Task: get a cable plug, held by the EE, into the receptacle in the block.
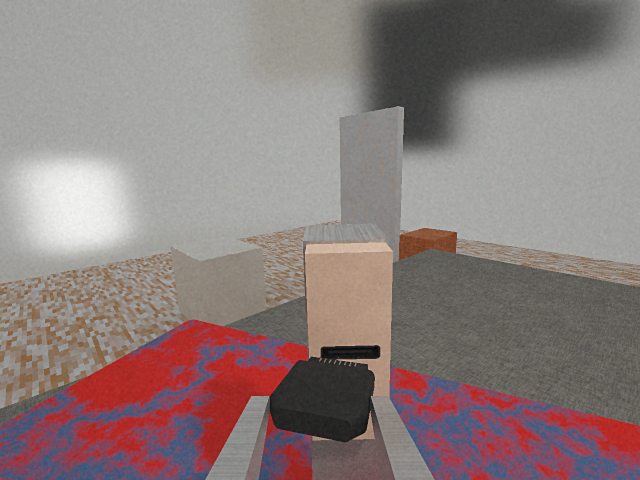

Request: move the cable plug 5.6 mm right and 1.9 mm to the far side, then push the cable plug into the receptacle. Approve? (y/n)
No. Tilt the cable plug's back end 13 degrees right and 12 degrees to the far side, pivoting on its tip. Then make that move, and push it straight in.

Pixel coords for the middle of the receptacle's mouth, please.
(350, 352)

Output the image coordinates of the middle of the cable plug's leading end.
(338, 364)

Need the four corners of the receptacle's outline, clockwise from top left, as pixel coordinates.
(322, 348), (378, 347), (378, 356), (322, 358)

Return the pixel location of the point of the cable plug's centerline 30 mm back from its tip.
(319, 405)

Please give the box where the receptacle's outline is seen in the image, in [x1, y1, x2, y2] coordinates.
[322, 347, 378, 358]

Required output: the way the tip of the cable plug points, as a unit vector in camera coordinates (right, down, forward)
[0.26, -0.05, 0.97]

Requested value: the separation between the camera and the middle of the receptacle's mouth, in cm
14.9 cm

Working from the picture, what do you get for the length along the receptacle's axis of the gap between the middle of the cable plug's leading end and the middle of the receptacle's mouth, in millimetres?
10.5 mm

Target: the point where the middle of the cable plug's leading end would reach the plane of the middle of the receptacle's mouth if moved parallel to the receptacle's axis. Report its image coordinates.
(337, 350)

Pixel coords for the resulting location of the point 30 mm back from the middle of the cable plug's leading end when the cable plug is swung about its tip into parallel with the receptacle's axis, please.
(344, 423)
